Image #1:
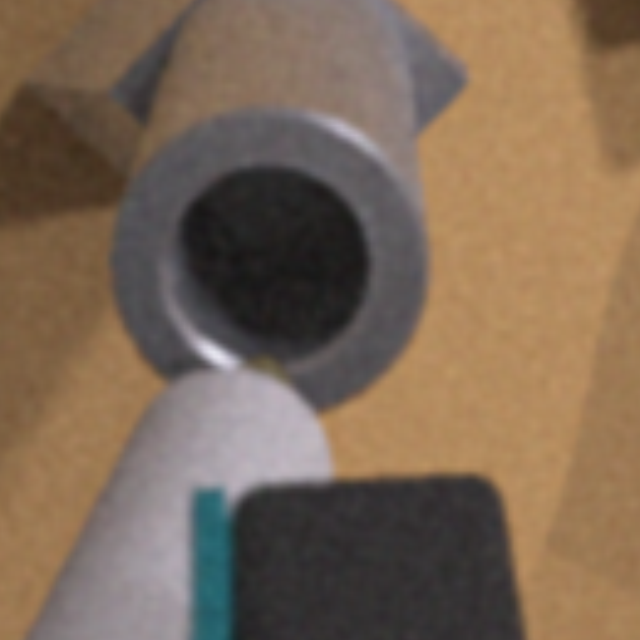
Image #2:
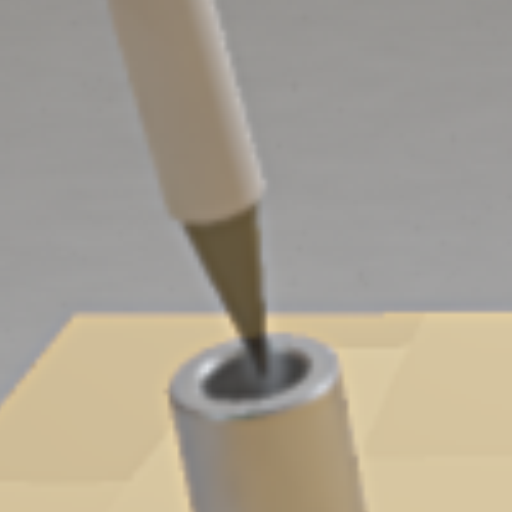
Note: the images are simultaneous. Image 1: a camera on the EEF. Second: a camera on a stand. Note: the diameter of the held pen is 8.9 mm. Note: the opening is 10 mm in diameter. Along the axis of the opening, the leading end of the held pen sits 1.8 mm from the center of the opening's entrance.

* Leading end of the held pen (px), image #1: (271, 360)
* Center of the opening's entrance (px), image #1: (269, 266)
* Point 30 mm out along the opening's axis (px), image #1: (251, 437)
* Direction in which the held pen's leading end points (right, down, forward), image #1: [0.13, -0.06, 0.99]
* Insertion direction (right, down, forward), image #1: [0.05, -0.06, 1.00]
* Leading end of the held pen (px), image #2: (264, 374)
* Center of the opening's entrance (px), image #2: (253, 373)
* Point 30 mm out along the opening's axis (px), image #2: (197, 79)
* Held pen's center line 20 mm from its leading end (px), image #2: (211, 183)
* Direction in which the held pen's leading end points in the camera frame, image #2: [0.17, 0.86, 0.49]
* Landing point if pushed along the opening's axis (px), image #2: (267, 391)
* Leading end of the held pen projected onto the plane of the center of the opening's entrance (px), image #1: (272, 350)
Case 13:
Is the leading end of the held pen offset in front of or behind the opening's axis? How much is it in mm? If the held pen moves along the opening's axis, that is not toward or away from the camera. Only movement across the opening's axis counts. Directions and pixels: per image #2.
In front, 4.1 mm
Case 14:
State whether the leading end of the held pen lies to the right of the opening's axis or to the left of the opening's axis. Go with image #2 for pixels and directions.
Right
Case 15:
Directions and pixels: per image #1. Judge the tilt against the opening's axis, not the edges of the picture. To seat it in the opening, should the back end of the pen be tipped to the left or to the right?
right
